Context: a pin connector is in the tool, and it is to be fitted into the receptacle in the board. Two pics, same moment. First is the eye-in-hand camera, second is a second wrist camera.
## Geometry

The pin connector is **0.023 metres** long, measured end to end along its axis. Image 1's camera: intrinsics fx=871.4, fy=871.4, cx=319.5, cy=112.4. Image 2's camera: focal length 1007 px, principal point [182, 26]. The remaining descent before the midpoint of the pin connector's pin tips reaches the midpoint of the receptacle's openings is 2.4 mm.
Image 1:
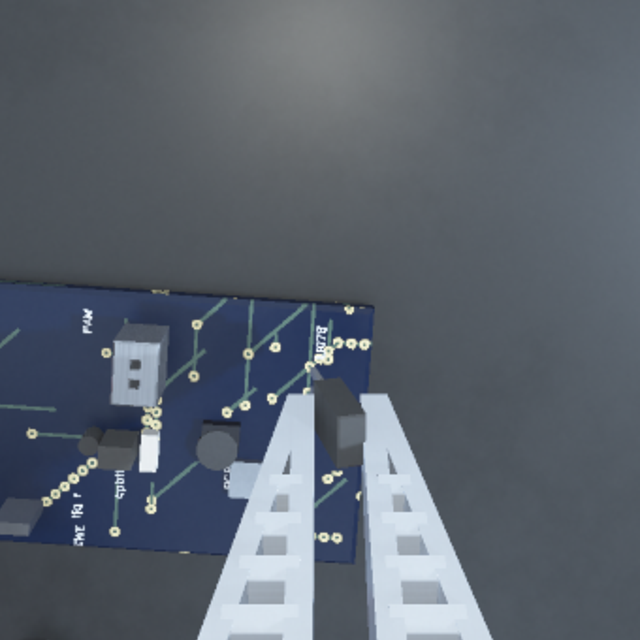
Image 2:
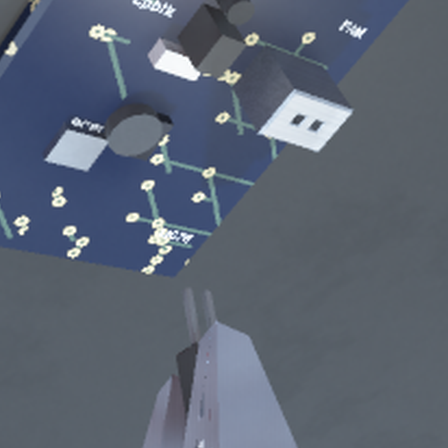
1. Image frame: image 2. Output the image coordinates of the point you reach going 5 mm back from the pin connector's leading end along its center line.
[202, 324]

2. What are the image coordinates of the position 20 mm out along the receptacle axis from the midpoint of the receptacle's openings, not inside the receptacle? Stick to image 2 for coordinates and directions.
[378, 235]

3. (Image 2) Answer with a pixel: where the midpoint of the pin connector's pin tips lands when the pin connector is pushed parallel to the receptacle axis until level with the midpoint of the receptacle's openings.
[190, 277]

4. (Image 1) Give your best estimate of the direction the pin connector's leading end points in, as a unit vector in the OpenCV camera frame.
[-0.27, -0.11, 0.96]

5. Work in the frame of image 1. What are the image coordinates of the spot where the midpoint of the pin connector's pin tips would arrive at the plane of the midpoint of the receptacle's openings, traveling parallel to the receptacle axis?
[312, 374]

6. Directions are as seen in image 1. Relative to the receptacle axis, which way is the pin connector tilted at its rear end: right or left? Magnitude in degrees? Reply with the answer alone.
15.2° right

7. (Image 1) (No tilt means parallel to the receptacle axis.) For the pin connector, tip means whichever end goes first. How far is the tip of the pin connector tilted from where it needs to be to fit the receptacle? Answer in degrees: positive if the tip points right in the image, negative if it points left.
-15.2°

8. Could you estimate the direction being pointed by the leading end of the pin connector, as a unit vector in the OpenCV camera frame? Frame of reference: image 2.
[-0.17, -0.78, 0.60]

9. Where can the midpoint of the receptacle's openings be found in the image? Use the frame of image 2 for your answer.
[307, 123]

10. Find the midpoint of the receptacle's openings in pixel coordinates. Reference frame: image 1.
[134, 375]

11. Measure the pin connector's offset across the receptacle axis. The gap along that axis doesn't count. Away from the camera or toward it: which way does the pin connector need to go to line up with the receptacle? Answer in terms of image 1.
away

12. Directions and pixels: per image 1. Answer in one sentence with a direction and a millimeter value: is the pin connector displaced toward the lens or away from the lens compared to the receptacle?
It is displaced 9 mm toward the lens.

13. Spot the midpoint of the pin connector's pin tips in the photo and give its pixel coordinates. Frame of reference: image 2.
[196, 290]

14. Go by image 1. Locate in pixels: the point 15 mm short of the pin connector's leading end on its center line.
[337, 418]

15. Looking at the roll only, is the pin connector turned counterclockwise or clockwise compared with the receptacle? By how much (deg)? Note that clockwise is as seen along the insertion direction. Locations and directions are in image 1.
4.0° counterclockwise

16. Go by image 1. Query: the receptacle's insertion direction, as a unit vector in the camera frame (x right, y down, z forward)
[0.00, -0.09, 1.00]

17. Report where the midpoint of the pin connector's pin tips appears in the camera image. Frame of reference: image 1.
[312, 380]

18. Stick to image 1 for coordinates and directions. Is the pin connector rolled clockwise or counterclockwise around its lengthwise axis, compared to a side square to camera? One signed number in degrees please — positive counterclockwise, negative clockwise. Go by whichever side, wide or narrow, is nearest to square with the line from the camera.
-31.0

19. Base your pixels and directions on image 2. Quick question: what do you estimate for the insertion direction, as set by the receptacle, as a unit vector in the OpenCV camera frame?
[-0.34, -0.60, 0.72]

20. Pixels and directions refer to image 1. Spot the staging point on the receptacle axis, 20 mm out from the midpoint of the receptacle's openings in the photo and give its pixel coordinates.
[106, 426]
